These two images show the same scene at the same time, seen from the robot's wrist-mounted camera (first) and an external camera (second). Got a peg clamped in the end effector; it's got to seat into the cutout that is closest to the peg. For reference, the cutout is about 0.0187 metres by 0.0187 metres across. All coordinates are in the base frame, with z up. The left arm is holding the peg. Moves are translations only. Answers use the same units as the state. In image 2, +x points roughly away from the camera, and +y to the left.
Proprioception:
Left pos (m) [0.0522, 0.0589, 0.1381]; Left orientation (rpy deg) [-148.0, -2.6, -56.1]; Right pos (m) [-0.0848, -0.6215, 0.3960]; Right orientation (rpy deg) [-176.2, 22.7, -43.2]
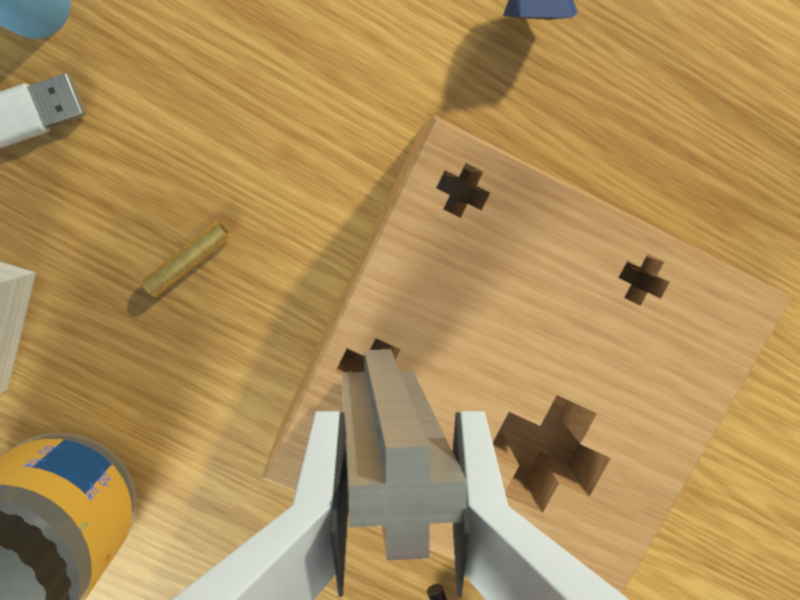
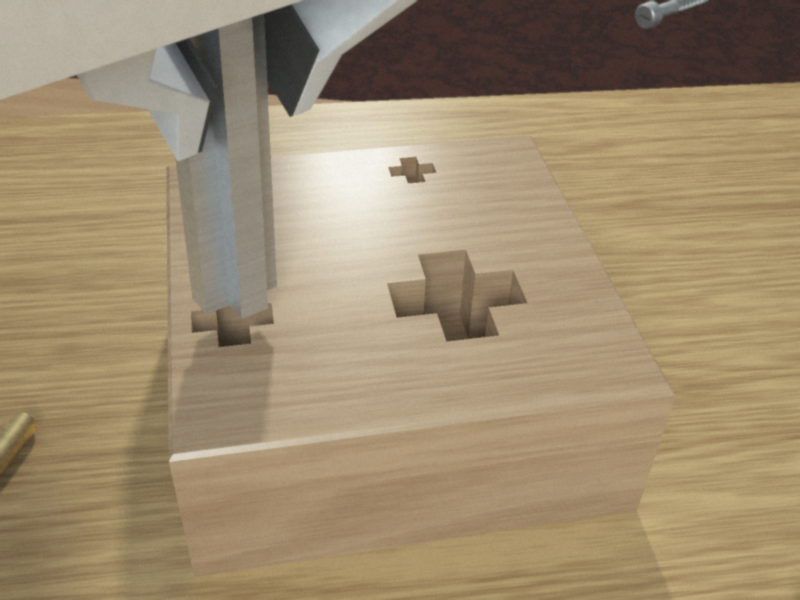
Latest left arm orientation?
[-148.0, -2.6, -56.1]
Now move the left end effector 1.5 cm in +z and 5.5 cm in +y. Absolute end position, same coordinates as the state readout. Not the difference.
[0.0522, 0.1139, 0.1531]
